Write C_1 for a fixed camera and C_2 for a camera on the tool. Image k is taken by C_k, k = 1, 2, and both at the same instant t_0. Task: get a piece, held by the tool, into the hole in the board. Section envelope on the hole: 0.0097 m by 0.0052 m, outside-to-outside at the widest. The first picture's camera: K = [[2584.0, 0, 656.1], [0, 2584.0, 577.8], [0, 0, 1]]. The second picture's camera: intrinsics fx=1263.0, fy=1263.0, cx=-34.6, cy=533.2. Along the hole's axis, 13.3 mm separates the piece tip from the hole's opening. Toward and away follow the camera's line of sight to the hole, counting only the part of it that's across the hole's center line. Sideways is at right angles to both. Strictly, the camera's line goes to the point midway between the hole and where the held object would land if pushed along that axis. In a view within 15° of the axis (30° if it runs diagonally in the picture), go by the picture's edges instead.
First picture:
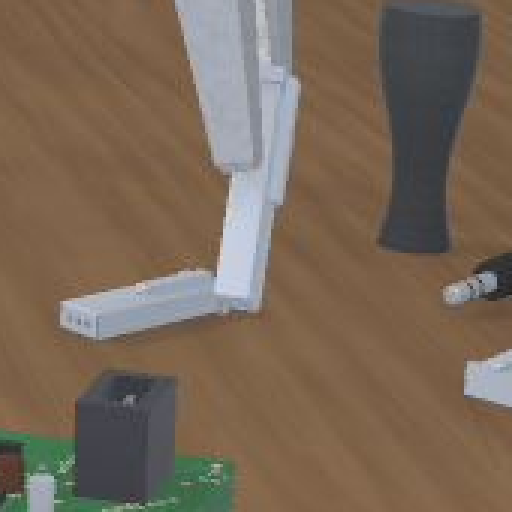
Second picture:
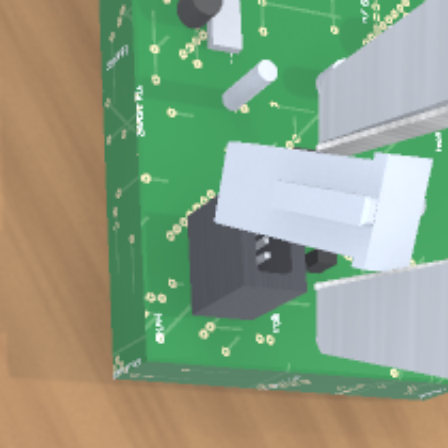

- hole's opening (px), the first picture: [127, 389]
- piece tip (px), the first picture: [236, 303]
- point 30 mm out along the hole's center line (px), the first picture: [135, 159]
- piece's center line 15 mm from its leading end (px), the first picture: [254, 187]
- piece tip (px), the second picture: [236, 183]
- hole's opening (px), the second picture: [272, 236]
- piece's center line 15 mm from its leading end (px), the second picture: [310, 198]
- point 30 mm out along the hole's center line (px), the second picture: [434, 137]
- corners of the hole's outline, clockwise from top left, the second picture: [253, 197], [288, 201], [292, 275], [257, 271]
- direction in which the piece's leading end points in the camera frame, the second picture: [-0.32, -0.34, 0.88]
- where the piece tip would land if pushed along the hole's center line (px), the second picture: [178, 225]
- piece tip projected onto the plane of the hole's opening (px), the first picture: [231, 403]

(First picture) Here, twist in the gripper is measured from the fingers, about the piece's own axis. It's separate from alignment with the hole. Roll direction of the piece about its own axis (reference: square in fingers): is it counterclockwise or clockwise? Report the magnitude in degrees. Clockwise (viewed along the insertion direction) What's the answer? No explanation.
0.1 degrees clockwise

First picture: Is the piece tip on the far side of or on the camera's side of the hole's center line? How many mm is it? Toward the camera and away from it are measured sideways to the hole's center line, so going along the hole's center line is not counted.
3.3 mm to the camera's side

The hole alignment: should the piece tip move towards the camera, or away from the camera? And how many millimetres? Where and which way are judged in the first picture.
3.3 mm away

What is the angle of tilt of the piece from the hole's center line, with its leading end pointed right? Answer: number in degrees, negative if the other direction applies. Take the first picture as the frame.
-6.0

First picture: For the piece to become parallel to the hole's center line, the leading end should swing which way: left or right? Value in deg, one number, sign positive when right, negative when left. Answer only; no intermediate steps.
6.0

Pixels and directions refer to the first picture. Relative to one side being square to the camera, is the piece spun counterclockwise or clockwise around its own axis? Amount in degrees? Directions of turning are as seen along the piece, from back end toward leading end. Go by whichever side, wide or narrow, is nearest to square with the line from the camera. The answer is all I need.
10.7 degrees clockwise

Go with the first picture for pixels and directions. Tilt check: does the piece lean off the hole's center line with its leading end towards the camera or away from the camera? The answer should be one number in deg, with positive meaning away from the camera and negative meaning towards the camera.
-26.6

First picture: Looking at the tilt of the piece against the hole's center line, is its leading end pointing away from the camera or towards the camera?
towards

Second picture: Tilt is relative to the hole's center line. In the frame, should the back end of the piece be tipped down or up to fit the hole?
up
